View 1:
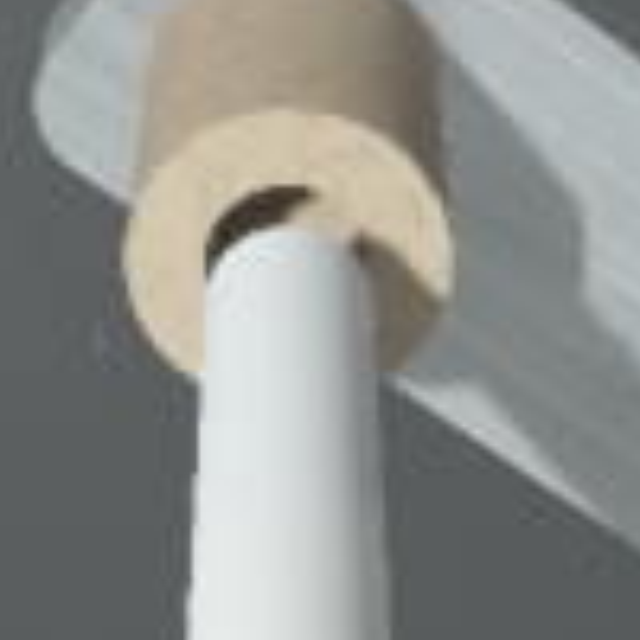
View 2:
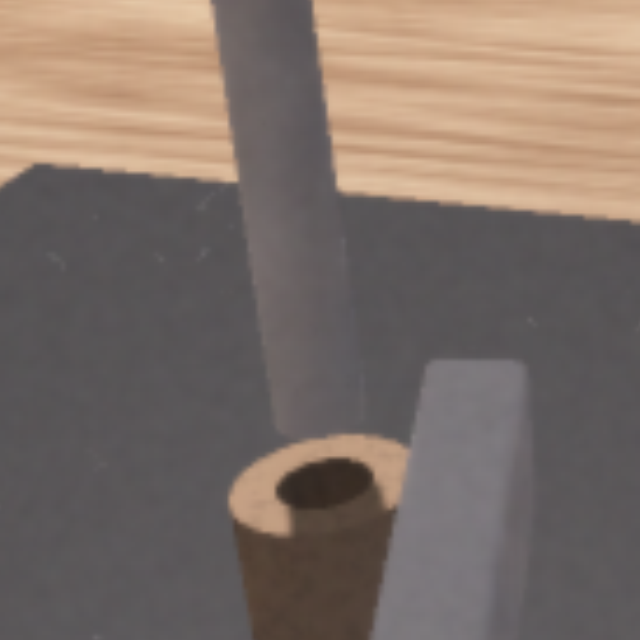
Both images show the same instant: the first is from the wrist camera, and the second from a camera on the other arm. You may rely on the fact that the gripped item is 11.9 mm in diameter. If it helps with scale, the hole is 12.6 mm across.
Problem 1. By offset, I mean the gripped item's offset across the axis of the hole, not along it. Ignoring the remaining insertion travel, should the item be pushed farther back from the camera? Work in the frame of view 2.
No.
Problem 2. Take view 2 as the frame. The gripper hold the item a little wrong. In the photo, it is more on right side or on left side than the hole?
Right side
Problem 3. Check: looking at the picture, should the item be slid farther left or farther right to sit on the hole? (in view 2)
Farther left
